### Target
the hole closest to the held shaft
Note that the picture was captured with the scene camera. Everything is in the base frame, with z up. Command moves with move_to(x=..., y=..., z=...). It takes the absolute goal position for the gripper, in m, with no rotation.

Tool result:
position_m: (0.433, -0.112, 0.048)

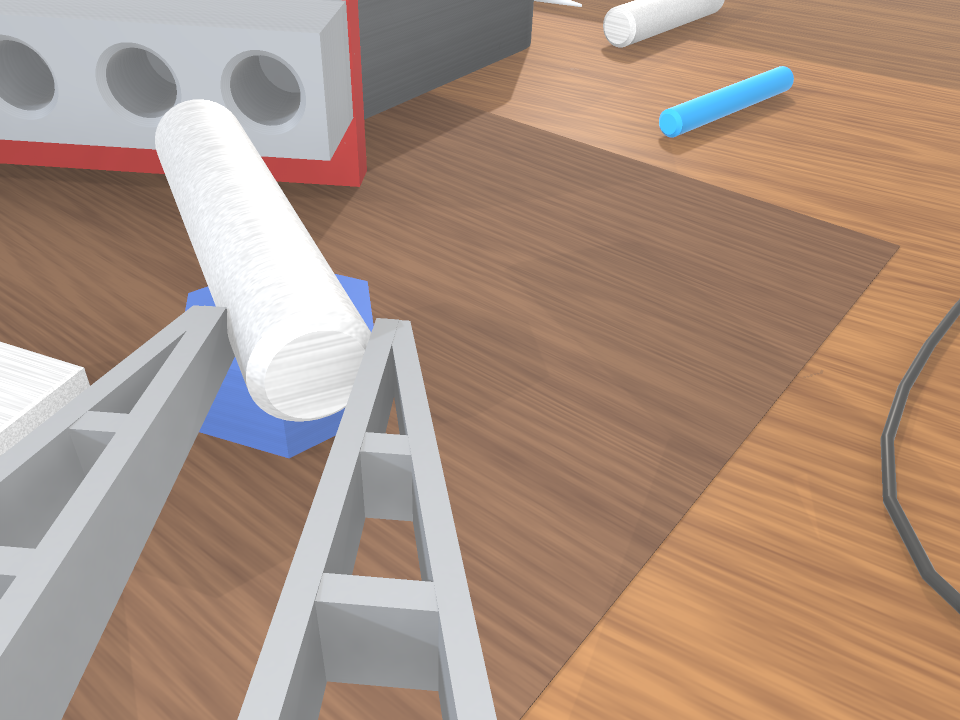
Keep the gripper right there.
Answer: move_to(x=0.433, y=-0.112, z=0.048)
